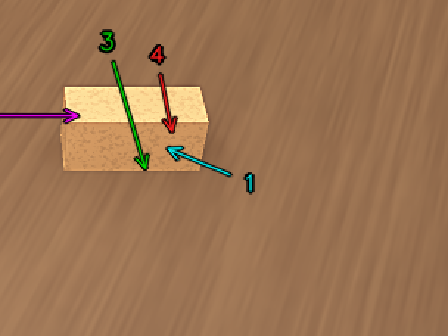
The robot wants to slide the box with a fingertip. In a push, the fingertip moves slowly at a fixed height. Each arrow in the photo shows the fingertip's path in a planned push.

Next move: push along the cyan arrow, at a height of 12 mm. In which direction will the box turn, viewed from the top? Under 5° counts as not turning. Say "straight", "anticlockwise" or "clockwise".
anticlockwise
